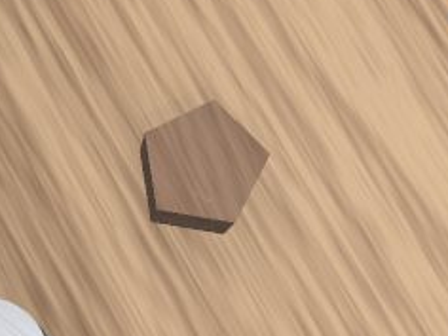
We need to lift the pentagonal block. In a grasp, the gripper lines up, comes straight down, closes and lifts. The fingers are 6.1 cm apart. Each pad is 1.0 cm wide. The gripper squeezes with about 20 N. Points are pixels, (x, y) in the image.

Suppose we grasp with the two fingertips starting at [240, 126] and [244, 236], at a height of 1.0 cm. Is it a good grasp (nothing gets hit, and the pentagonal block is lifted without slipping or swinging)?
No
